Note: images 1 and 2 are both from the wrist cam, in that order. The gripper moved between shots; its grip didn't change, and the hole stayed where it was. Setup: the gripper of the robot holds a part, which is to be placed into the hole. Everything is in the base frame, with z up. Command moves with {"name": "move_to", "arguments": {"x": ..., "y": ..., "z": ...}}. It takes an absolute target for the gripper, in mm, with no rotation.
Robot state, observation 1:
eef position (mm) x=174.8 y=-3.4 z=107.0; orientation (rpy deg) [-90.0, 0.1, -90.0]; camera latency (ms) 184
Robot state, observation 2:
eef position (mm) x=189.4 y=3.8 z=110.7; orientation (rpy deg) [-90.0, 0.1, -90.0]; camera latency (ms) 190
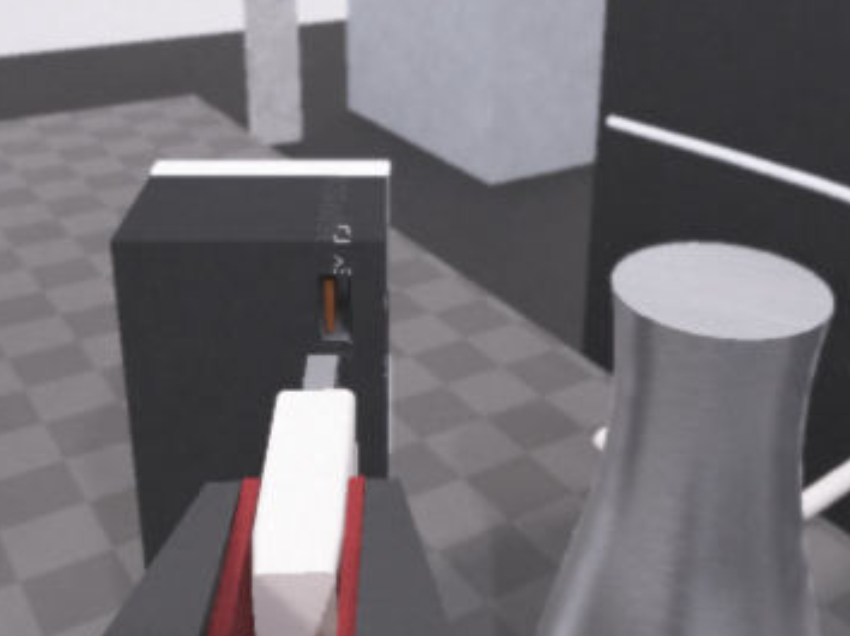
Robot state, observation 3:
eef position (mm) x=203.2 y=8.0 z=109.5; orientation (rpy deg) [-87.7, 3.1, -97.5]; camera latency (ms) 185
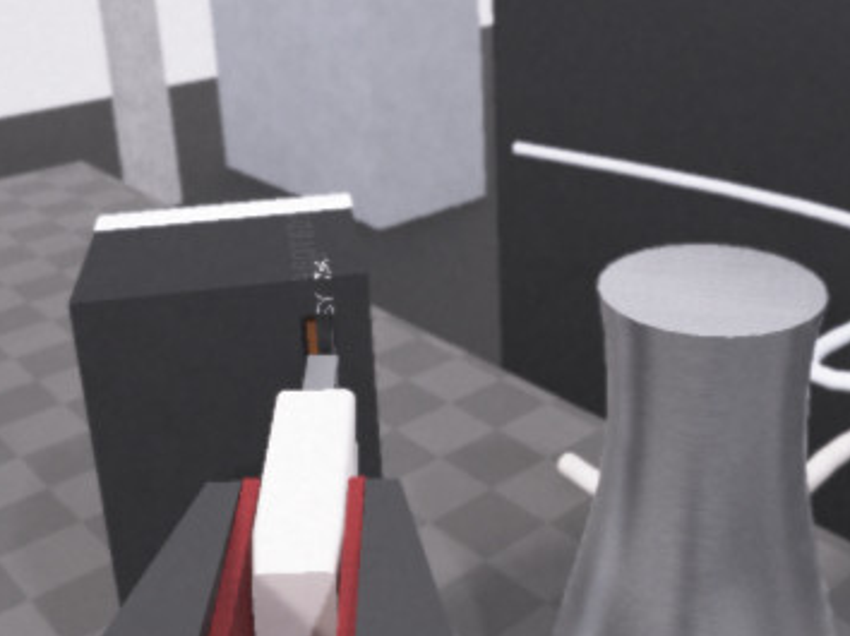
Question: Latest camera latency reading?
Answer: 185 ms
